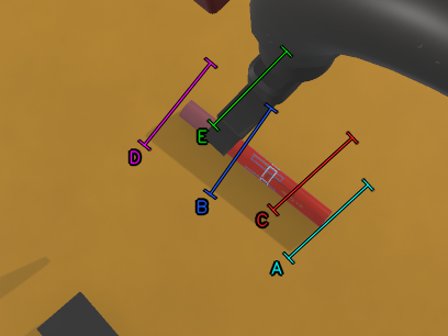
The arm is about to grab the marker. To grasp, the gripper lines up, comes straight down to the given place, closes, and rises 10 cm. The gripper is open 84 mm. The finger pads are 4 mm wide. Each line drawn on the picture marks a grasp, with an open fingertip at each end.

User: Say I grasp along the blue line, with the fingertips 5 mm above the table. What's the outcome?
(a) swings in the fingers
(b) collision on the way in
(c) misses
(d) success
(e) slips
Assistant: d
